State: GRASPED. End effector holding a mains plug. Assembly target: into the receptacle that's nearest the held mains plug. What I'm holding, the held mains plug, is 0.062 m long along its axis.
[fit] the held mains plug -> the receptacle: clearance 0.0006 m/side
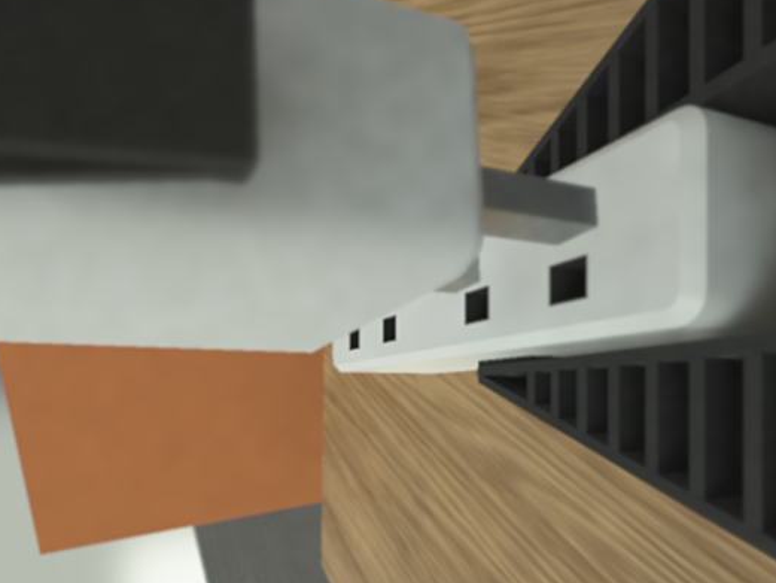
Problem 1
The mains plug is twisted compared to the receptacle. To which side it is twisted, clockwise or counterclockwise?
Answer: Counterclockwise

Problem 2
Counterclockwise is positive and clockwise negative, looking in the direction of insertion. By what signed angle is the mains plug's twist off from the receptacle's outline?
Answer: +5°

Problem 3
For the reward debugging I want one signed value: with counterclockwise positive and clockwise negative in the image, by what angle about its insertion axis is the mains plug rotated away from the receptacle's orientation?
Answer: 5°

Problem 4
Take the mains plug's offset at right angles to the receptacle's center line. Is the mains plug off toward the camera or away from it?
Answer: toward

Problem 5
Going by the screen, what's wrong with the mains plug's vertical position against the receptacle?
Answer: It's high

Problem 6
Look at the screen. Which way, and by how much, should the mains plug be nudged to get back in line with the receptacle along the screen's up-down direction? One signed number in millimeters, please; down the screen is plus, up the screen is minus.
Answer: +5.7 mm

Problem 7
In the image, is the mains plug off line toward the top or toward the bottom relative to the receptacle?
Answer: Toward the top

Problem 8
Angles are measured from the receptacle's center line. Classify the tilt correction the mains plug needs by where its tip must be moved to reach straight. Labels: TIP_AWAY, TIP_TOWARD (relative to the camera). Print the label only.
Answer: TIP_TOWARD

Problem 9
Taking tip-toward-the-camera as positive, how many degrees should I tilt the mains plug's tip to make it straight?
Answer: 2 degrees

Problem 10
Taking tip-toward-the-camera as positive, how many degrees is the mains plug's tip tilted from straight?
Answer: -2 degrees

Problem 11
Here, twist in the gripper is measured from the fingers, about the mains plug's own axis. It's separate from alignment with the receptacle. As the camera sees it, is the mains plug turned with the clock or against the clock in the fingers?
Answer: against

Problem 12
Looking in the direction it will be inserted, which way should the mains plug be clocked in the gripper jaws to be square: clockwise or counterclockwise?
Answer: Clockwise

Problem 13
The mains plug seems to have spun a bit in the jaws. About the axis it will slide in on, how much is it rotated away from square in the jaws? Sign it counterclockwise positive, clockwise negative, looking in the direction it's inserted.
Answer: 5°
